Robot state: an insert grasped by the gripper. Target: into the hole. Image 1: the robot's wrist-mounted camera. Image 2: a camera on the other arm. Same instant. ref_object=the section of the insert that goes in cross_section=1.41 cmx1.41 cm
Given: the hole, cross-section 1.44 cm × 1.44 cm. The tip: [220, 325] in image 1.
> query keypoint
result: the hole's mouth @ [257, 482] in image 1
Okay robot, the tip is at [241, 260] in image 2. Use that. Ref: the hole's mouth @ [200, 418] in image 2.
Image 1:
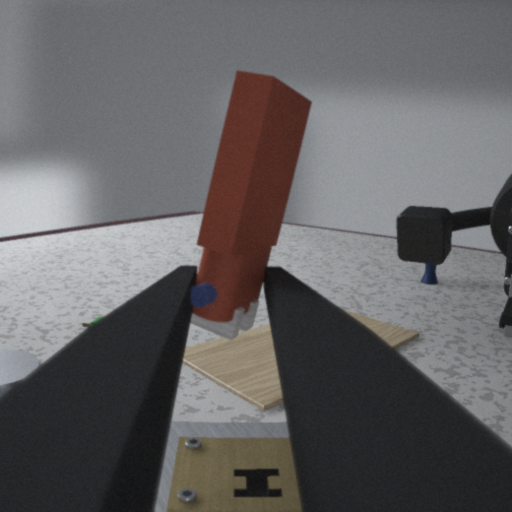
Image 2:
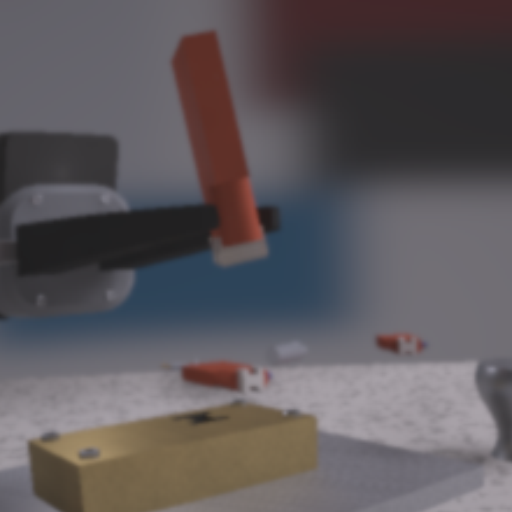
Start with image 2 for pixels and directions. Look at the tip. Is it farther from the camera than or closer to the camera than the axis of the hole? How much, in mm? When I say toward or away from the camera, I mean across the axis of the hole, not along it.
closer, 1.8 mm

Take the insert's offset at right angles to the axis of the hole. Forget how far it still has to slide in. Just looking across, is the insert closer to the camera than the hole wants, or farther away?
closer

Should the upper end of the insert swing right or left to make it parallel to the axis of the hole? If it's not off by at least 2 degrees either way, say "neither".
right

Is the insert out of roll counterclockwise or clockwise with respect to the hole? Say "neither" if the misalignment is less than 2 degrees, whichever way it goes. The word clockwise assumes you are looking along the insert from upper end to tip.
clockwise

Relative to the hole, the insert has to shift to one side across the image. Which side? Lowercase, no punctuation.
left

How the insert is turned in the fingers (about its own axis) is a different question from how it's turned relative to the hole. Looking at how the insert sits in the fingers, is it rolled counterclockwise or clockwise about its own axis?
clockwise

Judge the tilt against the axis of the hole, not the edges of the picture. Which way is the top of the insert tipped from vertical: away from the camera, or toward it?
toward

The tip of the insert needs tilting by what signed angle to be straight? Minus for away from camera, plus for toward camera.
+7°

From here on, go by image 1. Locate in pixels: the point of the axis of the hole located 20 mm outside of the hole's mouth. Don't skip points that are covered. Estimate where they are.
[259, 430]

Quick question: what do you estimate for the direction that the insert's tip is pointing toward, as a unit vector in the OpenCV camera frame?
[-0.23, 0.95, 0.20]

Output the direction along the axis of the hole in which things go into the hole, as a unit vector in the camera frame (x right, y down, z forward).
[-0.01, 0.98, 0.19]

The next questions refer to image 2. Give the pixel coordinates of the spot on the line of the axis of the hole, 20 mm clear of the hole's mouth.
[196, 355]

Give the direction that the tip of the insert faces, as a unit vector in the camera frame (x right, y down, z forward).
[0.22, 0.92, 0.32]

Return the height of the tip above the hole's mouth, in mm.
48.7 mm

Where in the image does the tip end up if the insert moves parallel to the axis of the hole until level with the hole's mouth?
[248, 416]

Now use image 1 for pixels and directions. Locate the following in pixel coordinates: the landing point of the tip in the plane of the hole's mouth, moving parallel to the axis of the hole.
[220, 463]

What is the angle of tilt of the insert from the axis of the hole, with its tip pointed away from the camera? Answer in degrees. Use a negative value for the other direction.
1

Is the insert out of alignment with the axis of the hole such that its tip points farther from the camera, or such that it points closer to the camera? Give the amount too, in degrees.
farther, 1 degree
